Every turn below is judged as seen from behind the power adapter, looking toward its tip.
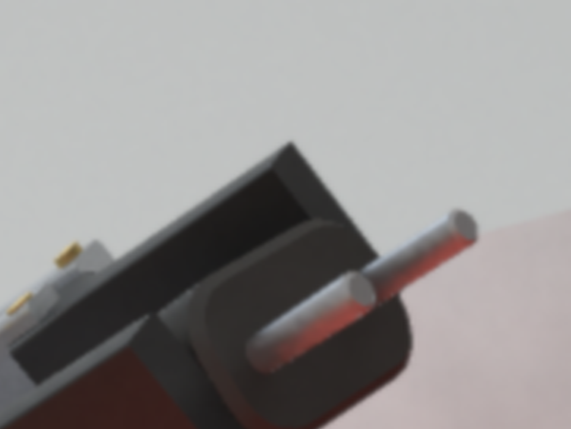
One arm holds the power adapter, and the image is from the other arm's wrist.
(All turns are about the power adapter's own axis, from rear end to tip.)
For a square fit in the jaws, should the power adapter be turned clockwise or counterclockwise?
clockwise
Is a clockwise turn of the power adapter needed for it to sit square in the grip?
yes
